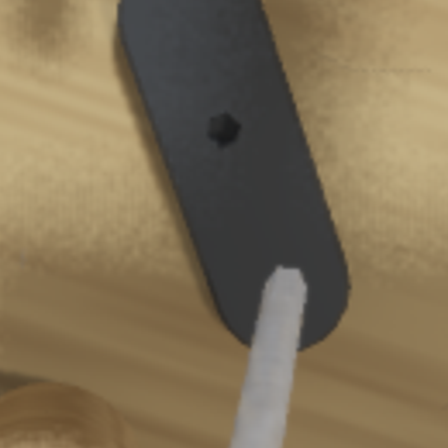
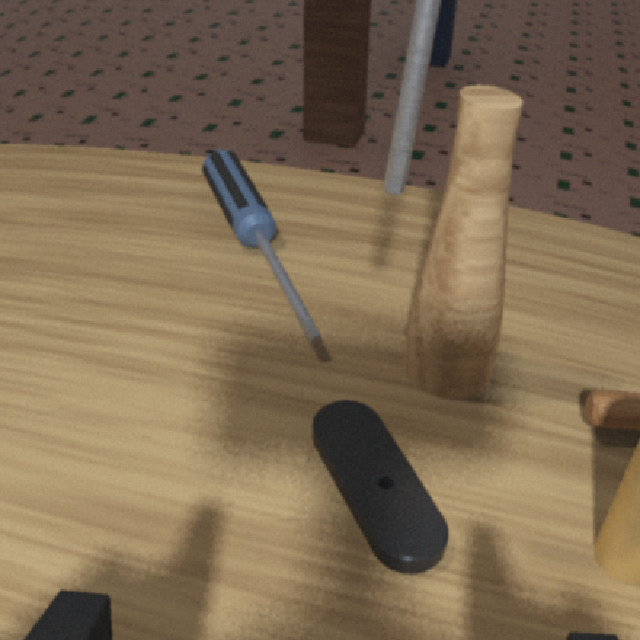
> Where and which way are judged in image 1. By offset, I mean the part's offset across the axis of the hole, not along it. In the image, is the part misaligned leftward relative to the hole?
No
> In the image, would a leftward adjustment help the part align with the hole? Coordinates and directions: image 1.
Yes
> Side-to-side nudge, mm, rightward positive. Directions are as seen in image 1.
-5.5 mm
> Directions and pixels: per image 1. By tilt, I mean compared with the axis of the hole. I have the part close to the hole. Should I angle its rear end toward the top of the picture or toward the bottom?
Top
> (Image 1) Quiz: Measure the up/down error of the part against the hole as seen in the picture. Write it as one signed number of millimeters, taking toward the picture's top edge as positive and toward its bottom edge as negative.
+0.7 mm
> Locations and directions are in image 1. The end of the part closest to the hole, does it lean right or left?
It leans right.
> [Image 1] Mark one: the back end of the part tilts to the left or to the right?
left
